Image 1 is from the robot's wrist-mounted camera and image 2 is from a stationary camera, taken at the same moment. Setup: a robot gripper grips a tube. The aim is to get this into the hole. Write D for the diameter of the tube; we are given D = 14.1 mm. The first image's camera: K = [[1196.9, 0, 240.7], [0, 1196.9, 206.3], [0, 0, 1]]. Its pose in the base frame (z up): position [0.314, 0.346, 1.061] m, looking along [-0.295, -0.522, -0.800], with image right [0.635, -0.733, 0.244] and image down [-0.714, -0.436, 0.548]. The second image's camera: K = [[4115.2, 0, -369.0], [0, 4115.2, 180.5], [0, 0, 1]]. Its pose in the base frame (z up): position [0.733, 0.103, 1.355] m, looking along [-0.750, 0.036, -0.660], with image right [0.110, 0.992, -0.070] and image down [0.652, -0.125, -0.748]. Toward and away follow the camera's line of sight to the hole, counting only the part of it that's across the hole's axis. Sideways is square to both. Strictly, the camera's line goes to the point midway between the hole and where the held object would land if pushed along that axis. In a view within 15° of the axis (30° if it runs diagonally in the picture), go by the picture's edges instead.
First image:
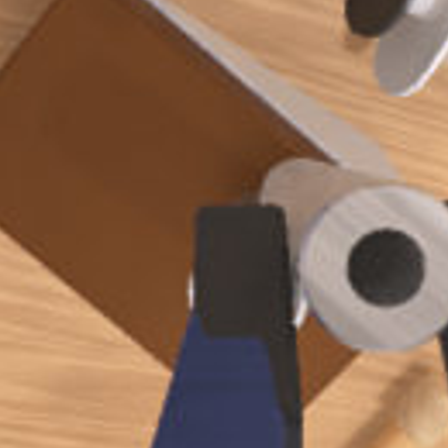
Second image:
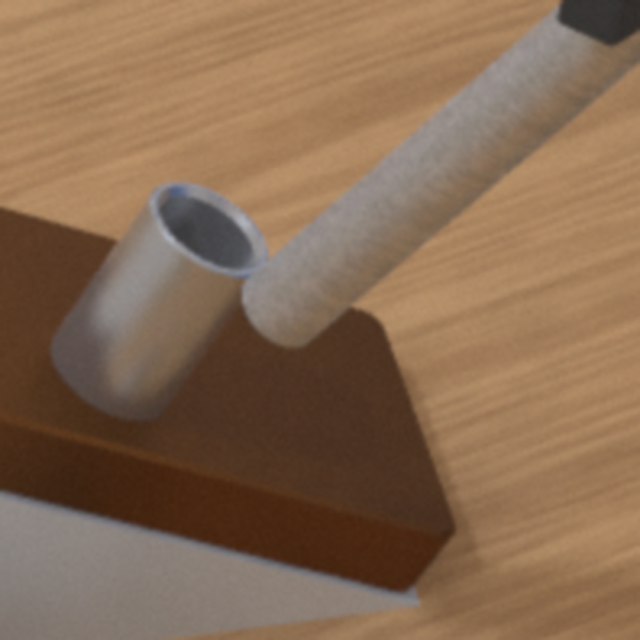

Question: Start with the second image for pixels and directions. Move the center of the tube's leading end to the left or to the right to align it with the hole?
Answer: left
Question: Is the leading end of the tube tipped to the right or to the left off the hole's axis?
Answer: left
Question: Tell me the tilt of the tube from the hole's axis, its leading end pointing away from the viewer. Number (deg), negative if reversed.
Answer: 12
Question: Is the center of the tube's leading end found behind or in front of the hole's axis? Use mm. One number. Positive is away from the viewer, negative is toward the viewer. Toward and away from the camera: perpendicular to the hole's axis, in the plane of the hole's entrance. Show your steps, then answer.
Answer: The second image: leading end at (278, 309), hole at (210, 227)
The first image: leading end at (300, 198), hole at (247, 295)
Let g be the gap along the axis, d the offset away from the second image's camera, and s the offset to the right in the second image
s ≈ 16.7 mm
In the second image it looks -4.6 mm out along the axis: 0.86 g + 0.51 d - 0.01 s = -4.6
In the first image it looks 2.4 mm across the axis (right is positive): -0.81 d - 0.59 s = 2.4
Solving: g = 3.8 mm, d = -15.1 mm
So: -15.1
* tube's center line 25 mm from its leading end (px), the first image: (310, 205)
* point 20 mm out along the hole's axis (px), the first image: (231, 335)
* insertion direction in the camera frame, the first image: [0.14, -0.27, 0.95]
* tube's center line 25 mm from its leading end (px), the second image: (369, 231)
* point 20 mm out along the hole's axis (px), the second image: (271, 140)
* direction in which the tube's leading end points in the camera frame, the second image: [-0.46, 0.51, 0.73]
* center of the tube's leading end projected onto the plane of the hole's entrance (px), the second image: (267, 325)
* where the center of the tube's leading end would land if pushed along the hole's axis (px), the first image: (302, 192)
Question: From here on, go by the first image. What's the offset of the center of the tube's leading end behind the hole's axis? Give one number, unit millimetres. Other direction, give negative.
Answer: -22.3
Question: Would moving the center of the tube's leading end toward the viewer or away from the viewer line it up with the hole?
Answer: away
